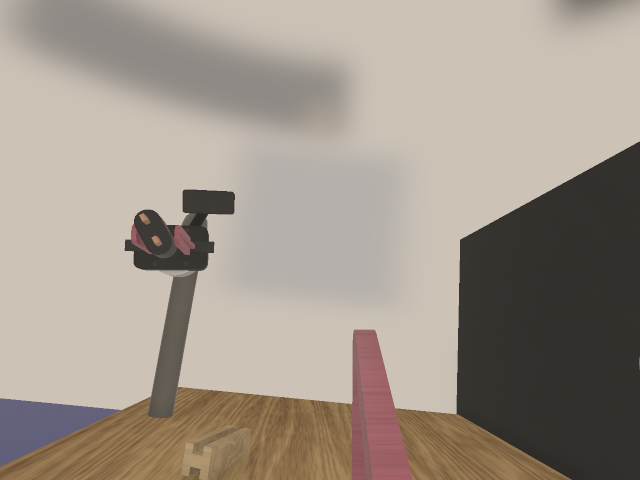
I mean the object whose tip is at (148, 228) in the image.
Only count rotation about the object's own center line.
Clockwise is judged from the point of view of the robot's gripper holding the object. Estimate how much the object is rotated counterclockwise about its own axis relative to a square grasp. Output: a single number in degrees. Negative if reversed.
-30
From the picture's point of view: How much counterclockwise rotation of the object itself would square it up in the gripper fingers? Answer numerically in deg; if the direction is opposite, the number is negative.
-30
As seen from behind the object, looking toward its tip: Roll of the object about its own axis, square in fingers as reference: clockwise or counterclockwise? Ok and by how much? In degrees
clockwise, 30°
